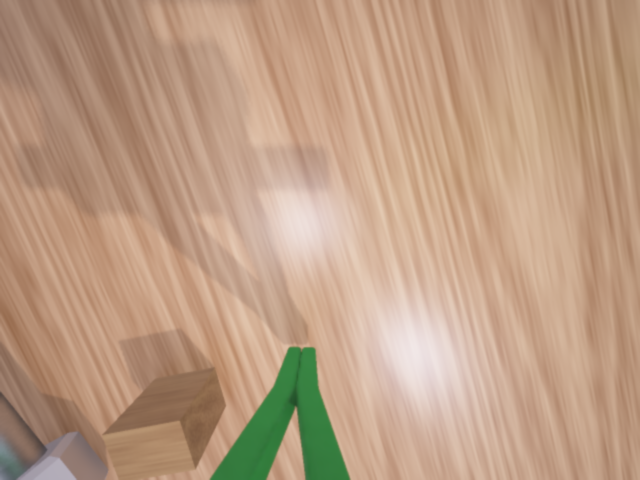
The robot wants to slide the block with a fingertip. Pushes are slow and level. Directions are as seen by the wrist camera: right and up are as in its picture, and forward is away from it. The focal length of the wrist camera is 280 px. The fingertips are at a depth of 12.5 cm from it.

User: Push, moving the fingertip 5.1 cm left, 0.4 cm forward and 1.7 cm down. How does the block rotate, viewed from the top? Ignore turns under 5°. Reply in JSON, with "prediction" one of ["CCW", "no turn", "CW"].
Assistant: {"prediction": "CCW"}

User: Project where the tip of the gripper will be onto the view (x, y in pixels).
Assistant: [191, 393]

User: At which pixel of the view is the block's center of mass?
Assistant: [172, 418]

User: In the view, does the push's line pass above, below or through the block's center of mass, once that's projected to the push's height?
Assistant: Above it

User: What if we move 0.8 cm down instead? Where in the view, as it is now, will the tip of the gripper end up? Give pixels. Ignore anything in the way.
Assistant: [301, 377]
